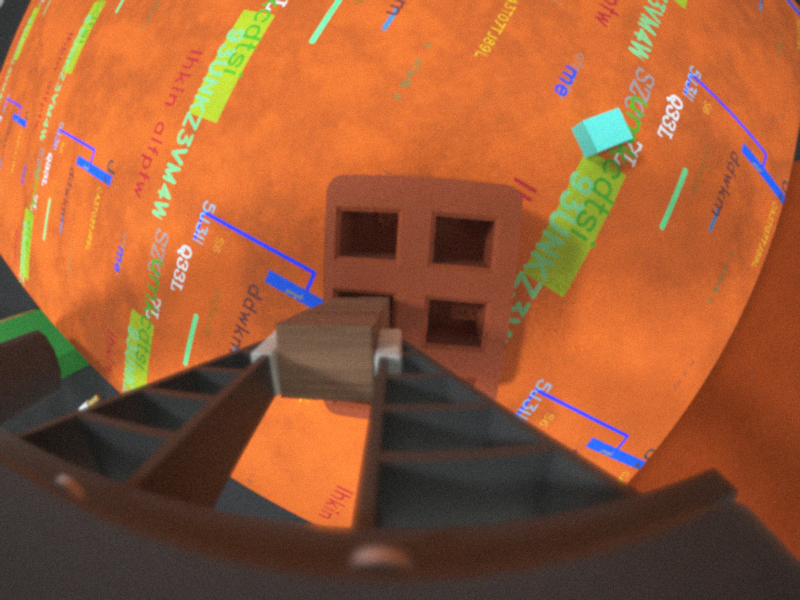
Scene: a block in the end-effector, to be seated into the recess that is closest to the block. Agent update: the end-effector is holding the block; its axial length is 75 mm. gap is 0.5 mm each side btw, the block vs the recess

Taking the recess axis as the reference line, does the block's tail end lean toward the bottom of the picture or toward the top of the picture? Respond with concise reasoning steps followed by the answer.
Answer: Tip at (362, 318)
50 mm back along its center line: (342, 342)
If it were straight, that would be at (328, 360)
The difference has a component of 18.6 px toward the top of the picture
At about 2.91 px/mm, that's 18.6 / 2.91 = 6.4 mm
Its tail end leans asin(6.4 / 50) = 7° that way, so its tip points toward the bottom of the picture
Final answer: Up
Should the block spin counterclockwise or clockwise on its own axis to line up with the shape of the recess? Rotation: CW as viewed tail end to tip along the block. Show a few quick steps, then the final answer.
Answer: Across its tip, its midline runs from (336, 318) to (388, 318)
Matched to the recess, that would run from (336, 316) to (388, 320)
So it's rolled about 4° counterclockwise
Final answer: Clockwise
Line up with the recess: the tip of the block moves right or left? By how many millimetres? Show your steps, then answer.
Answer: Tip at (362, 318), recess at (363, 316)
Gap along the axis ≈ 2.5 mm
Pushed straight in, it lands at (363, 317)
Its miss has a component of 0.5 px left
Scale that way ≈ 2.11 px/mm
Offset = 0.5 / 2.11 = 0.2 mm
Final answer: Right, 0.2 mm
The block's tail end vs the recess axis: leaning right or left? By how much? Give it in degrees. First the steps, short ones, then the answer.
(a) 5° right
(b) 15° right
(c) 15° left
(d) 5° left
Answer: Tip at (362, 318)
50 mm back along its center line: (342, 342)
If it were straight, that would be at (328, 360)
The difference has a component of 14.1 px right
At about 2.99 px/mm, that's 14.1 / 2.99 = 4.7 mm
Its tail end leans asin(4.7 / 50) = 5° that way, so its tip points left
Final answer: a
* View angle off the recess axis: 20°
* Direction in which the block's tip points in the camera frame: [0.02, -0.10, 0.99]
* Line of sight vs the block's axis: 11°
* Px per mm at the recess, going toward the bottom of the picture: 2.1
